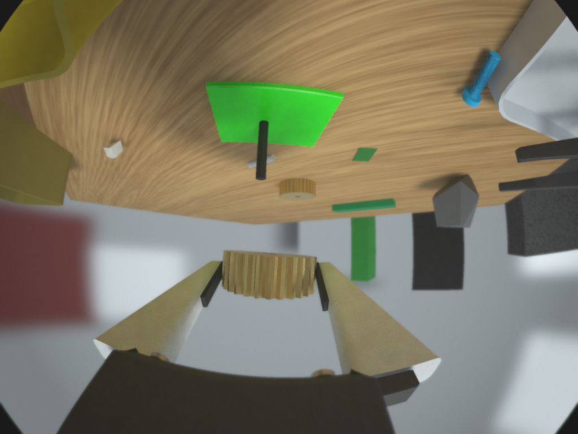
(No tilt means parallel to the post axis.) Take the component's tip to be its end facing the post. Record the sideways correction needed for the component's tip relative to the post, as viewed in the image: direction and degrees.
Left, 3.1°

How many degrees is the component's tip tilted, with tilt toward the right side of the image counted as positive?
3.1°

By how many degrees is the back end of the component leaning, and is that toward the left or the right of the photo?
3.1°, toward the left.

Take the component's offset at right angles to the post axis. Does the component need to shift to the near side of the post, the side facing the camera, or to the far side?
far

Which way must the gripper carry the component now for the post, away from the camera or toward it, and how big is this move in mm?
Away from the camera, 8 mm.

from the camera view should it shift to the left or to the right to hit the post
to the left

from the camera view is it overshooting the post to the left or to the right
to the right
